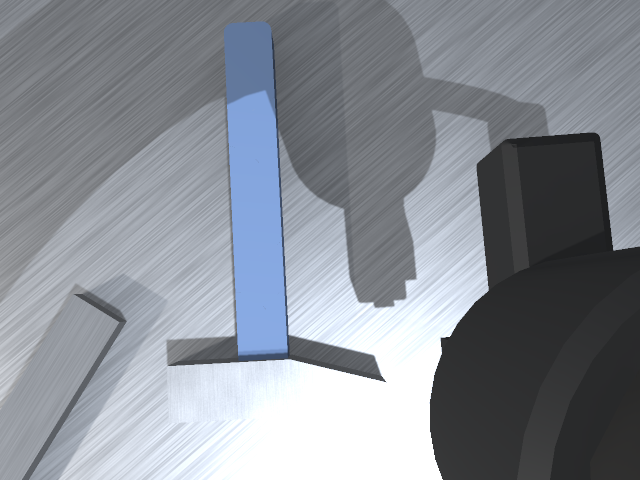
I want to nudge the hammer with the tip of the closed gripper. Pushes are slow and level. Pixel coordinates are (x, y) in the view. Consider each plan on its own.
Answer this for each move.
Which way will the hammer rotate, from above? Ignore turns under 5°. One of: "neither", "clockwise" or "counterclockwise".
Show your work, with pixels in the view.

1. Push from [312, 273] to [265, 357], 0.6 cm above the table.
Center of mass: [258, 366]
Looking along the push, its line passes 0.1 cm left of the center of mass.
The fingertip meets that side 58° from head-on, so it slides along it, and the force ends up right of the center of mass.
That turns it counterclockwise.
Answer: counterclockwise

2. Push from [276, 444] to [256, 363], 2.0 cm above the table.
Center of mass: [258, 366]
The line of the push goes through the center of mass.
That leaves almost no lever to turn it.
Answer: neither

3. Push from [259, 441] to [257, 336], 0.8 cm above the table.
Center of mass: [258, 366]
Looking along the push, its line passes 0.1 cm left of the center of mass.
That leaves almost no lever to turn it.
Answer: neither
